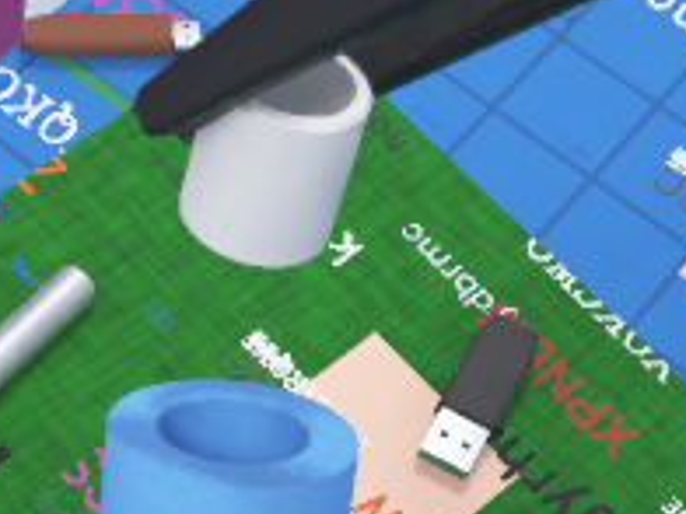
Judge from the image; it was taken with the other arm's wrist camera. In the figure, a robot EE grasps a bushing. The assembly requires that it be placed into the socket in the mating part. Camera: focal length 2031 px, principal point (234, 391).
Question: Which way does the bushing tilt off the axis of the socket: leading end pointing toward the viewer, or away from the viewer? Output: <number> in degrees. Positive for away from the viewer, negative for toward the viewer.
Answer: 19
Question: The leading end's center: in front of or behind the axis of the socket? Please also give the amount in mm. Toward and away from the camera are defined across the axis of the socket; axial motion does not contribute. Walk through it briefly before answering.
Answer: Leading end at (254, 215), socket at (233, 430)
Gap along the axis ≈ 21.3 mm
Pushed straight in, it lands at (232, 423)
Its miss has a component of 7.5 px away from the viewer
Scale that way ≈ 4.27 px/mm
Offset = 7.5 / 4.27 = 1.8 mm
Answer: Behind, 1.8 mm
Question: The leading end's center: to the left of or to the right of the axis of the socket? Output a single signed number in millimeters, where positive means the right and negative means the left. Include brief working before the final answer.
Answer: Leading end at (254, 215), socket at (233, 430)
Gap along the axis ≈ 21.3 mm
Pushed straight in, it lands at (232, 423)
Its miss has a component of 1.7 px to the left
Scale that way ≈ 10.33 px/mm
Offset = 1.7 / 10.33 = 0.2 mm
Answer: -0.2
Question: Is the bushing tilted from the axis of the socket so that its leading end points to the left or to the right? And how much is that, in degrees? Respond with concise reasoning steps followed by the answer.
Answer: Leading end at (254, 215)
10 mm back along its center line: (279, 130)
If it were straight, that would be at (265, 112)
The difference has a component of 15.2 px to the right
At about 11.07 px/mm, that's 15.2 / 11.07 = 1.4 mm
Its rear end leans asin(1.4 / 10) = 8° that way, so its leading end points to the left
Answer: Left, 8 degrees
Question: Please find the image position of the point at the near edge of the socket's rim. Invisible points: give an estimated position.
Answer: (230, 463)
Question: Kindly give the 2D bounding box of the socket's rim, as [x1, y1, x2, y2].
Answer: [156, 399, 309, 464]
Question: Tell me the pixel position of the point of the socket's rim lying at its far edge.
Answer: (236, 400)
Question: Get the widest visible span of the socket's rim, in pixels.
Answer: 154 px
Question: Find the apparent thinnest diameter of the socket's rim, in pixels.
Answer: 64 px
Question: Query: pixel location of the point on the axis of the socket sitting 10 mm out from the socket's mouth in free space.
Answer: (243, 335)
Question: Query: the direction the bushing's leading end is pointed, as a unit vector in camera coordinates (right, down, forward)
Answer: [-0.21, 0.71, 0.67]
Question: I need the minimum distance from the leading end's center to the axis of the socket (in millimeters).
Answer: 1.8 mm
